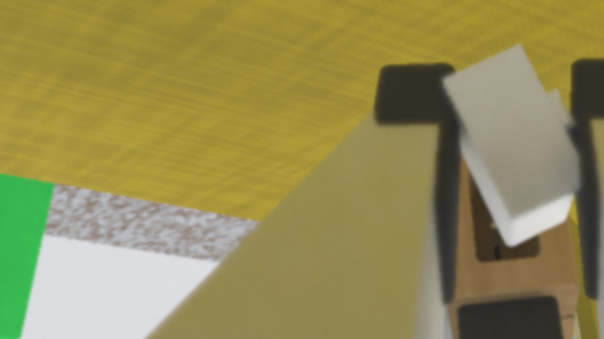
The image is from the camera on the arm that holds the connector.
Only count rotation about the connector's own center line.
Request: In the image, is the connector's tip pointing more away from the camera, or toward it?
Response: away
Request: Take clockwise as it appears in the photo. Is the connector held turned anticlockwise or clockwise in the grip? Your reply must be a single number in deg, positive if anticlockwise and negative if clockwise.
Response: 24
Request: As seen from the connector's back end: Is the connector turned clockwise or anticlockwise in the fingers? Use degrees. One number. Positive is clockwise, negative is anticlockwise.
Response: -24
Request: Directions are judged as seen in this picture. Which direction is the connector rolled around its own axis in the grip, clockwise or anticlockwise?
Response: anticlockwise
